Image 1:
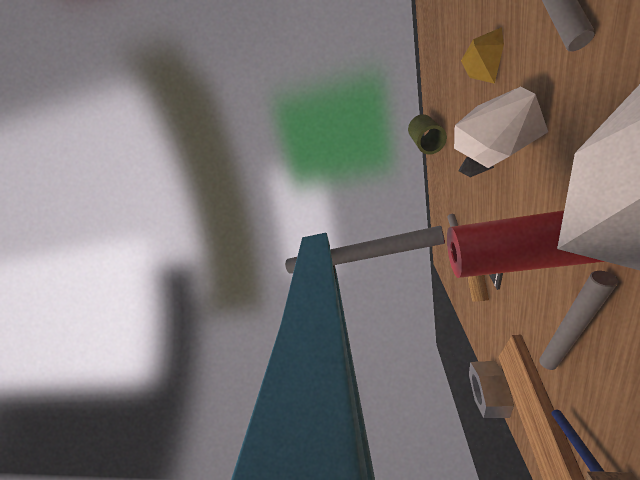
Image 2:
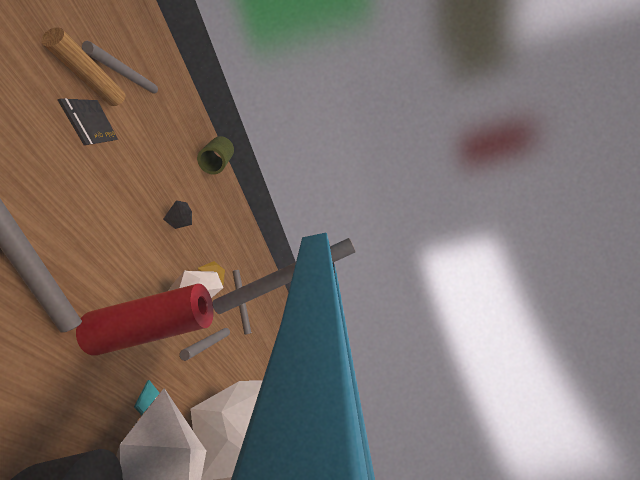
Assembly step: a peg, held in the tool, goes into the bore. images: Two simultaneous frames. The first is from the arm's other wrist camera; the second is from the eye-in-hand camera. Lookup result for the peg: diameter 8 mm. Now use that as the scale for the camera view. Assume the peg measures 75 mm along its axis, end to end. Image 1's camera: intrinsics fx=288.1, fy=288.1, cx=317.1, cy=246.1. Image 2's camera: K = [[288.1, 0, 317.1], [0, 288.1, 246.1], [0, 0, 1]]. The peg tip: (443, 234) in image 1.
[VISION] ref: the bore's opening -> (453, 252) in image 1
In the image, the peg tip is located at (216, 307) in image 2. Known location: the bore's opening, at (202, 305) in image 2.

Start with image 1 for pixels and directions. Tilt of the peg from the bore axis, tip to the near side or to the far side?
near side
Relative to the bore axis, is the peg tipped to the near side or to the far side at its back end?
far side
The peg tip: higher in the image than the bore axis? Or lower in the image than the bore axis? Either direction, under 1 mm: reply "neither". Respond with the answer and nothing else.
higher
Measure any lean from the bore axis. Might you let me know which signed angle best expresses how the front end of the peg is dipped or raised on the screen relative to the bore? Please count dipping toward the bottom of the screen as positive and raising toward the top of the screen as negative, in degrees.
-4°
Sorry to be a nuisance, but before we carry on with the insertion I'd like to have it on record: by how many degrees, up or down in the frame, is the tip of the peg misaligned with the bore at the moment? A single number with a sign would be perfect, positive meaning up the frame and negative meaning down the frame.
+4°
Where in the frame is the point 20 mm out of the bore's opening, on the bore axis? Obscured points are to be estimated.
(404, 258)
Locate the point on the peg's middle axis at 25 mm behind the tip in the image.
(384, 246)
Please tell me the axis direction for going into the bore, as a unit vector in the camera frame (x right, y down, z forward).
[0.97, -0.14, -0.22]
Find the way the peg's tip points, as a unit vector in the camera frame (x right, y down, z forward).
[0.91, -0.20, -0.37]
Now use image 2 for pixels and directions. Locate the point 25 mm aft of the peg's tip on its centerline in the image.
(261, 286)
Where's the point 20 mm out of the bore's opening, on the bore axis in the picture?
(242, 295)
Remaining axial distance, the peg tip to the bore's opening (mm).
3.0 mm
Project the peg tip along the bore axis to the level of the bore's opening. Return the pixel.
(210, 308)
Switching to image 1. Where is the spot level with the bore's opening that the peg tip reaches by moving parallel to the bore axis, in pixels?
(450, 233)
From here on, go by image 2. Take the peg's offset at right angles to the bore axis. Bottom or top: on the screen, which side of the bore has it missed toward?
bottom
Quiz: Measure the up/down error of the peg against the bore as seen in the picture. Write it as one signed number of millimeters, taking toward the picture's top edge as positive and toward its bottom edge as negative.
-2.5 mm
